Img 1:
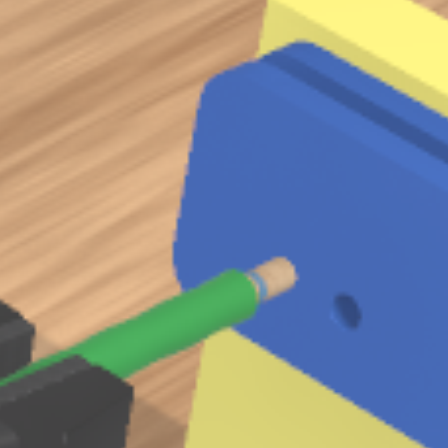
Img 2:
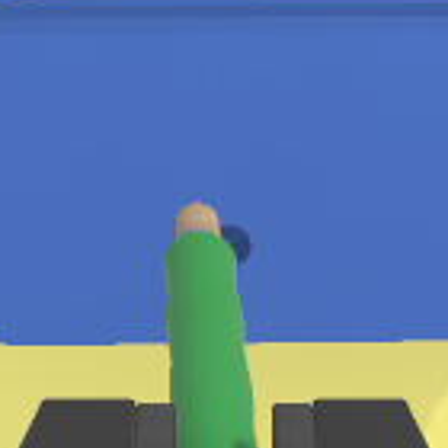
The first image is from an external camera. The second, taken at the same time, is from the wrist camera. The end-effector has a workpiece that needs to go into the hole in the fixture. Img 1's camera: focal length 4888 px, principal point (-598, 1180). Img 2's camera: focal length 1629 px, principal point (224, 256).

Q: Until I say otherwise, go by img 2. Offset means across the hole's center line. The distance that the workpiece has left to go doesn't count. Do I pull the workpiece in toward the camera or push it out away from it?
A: Push it out away from the camera, 7.0 mm.
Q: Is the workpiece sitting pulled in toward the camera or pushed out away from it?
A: Pulled in toward the camera, 7.0 mm.
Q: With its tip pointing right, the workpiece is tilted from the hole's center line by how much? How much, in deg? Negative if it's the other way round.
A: -2
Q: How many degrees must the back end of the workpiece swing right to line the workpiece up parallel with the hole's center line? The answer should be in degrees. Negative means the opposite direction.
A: -2
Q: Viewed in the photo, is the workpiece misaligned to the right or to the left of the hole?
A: Left
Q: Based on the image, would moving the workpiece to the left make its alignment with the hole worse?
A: Yes
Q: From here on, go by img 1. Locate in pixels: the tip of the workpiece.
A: (283, 273)
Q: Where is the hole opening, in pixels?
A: (345, 312)
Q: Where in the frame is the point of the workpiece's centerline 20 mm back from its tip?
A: (163, 330)
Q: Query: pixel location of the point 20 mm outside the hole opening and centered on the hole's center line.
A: (224, 367)
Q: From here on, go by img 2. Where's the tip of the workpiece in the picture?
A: (196, 222)
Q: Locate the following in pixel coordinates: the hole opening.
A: (227, 247)
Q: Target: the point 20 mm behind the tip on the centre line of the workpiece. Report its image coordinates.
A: (206, 338)
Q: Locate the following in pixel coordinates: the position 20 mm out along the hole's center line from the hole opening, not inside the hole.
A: (233, 357)
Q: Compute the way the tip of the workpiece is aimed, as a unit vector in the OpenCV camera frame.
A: [-0.05, -0.46, 0.89]
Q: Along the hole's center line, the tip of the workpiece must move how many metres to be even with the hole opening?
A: 0.0089 m
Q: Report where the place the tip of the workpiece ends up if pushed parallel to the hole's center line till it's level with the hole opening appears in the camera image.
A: (195, 179)
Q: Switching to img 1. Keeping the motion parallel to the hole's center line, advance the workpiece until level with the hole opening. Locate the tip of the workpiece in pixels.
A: (337, 249)
